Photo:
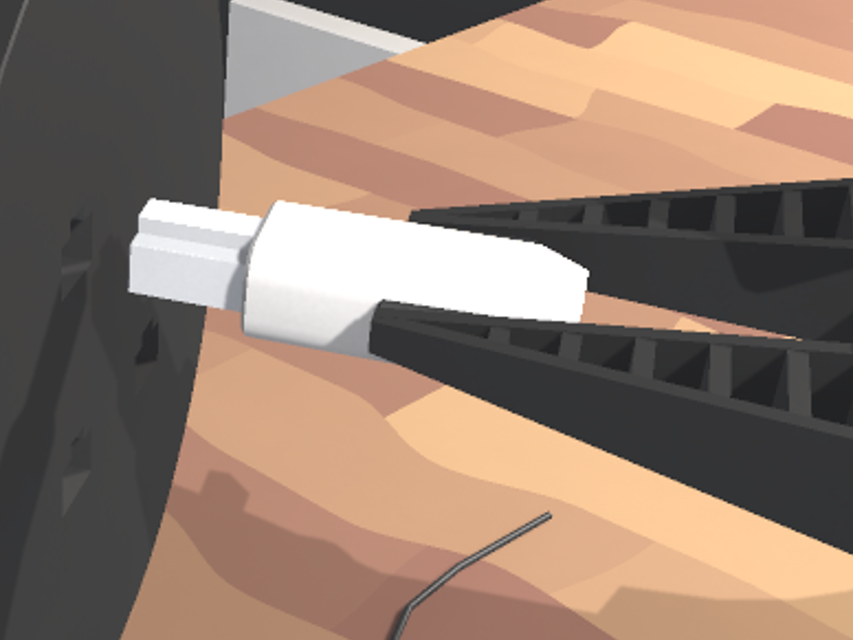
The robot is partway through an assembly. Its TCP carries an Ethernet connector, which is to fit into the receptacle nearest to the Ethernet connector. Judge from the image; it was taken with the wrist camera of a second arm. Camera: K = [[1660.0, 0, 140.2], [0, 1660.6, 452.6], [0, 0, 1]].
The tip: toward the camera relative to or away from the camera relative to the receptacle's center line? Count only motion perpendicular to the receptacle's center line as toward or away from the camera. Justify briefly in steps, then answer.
Tip at (141, 246), receptacle at (77, 255)
Gap along the axis ≈ 6.8 mm
Pushed straight in, it lands at (89, 238)
Its miss has a component of 9.7 px away from the camera
Scale that way ≈ 2.28 px/mm
Offset = 9.7 / 2.28 = 4.3 mm
Final answer: away
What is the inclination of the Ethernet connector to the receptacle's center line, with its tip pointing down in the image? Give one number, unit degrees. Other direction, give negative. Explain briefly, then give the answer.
Tip at (141, 246)
50 mm back along its center line: (544, 317)
If it were straight, that would be at (546, 306)
The difference has a component of 11.2 px down in the image
At about 8.5 px/mm, that's 11.2 / 8.5 = 1.3 mm
Its back end leans asin(1.3 / 50) = 1° that way, so its tip points up in the image
Final answer: -1
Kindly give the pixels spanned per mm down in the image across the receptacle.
8.1
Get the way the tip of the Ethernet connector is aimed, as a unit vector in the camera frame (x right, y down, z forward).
[-0.96, -0.20, 0.21]
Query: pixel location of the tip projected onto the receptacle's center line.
(130, 263)
